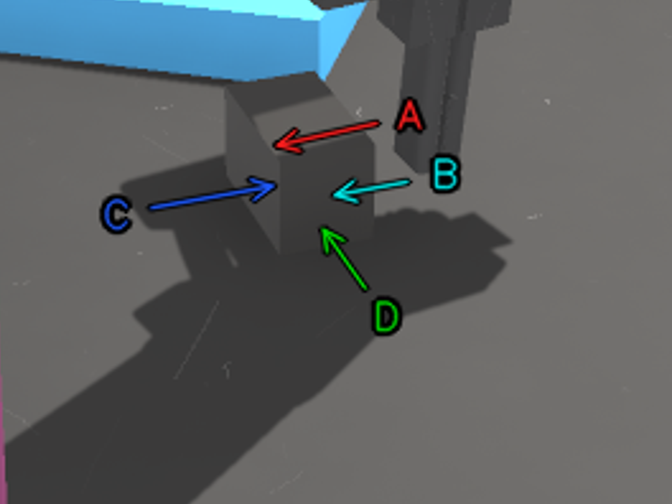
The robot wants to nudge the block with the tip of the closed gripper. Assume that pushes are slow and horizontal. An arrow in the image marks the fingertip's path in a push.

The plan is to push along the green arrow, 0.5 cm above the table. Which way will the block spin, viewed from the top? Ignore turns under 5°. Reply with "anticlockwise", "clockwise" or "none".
none
